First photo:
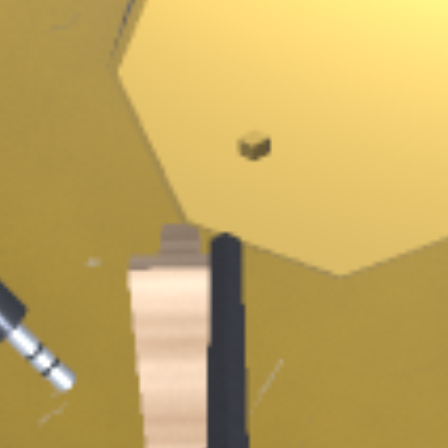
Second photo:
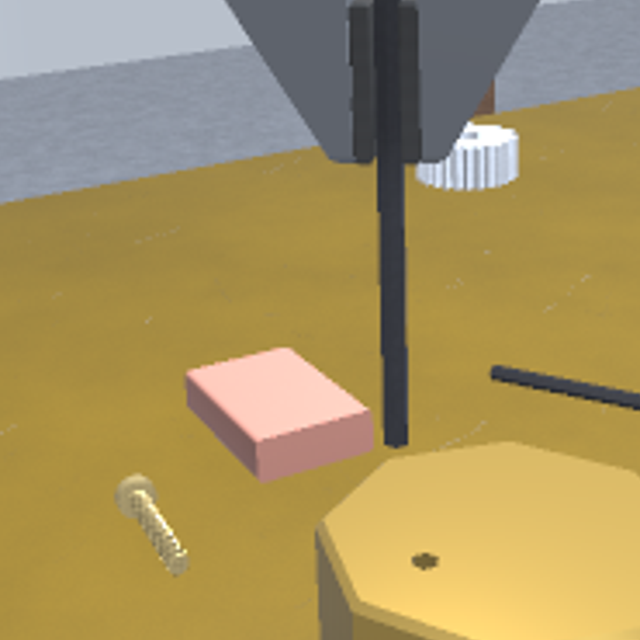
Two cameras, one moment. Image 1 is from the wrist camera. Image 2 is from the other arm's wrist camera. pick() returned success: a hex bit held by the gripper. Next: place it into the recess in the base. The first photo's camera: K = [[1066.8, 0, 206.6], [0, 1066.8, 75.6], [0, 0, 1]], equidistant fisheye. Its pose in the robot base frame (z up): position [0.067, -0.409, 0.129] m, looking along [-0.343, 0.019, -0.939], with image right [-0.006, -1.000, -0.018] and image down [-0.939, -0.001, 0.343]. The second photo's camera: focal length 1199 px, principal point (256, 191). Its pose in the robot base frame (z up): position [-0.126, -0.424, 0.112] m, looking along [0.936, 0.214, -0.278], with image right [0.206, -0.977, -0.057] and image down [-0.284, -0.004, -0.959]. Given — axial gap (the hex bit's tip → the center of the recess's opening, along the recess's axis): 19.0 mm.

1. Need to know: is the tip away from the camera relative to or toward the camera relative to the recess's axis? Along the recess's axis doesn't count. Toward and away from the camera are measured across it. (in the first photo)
Away
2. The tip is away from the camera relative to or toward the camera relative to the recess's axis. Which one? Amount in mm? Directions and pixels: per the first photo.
2.5 mm away
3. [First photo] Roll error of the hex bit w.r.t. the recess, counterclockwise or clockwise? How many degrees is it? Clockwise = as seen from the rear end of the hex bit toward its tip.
Can't tell exactly from this view: probably between 18.0° clockwise and 17.0° counterclockwise. I'd look again from closer, or from another side.
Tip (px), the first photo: (225, 246)
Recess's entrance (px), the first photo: (254, 145)
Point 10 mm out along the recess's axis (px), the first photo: (256, 183)
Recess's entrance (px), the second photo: (425, 561)
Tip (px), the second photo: (396, 442)
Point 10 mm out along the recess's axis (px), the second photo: (423, 495)
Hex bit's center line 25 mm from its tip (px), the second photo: (392, 261)
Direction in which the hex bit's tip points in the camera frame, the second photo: [0.05, 0.96, 0.29]
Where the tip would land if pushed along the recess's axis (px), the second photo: (399, 570)
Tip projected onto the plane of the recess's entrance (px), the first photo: (226, 166)
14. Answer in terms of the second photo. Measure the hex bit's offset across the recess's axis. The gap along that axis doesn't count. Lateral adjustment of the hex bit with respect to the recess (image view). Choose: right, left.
Right
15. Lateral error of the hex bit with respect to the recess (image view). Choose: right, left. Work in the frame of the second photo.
Left
